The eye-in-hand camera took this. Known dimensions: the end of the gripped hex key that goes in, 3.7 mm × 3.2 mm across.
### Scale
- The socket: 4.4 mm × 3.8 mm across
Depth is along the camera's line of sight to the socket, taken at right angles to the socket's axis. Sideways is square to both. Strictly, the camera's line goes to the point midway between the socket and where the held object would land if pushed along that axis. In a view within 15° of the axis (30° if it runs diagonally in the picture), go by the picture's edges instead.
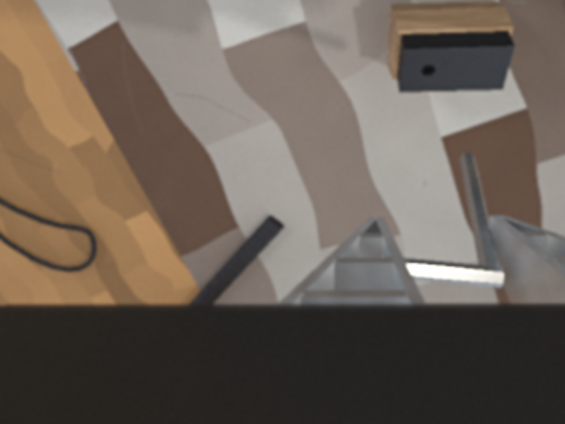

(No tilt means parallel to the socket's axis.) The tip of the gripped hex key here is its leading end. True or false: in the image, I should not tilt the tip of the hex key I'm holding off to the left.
False
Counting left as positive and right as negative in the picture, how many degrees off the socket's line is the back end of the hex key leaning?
2°
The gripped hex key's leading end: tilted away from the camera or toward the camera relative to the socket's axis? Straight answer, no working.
away
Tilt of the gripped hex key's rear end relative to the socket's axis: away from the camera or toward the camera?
toward
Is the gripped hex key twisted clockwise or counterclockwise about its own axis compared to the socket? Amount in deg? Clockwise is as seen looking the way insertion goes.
Unclear from this view: probably between 32° clockwise and 8° counterclockwise. A closer look or another angle would help.
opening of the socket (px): (428, 70)
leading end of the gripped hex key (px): (467, 158)
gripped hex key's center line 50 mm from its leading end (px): (490, 273)
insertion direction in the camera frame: [0.03, -0.74, 0.68]
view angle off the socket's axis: 38°
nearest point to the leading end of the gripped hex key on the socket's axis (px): (448, 161)
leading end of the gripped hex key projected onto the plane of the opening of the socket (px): (444, 67)
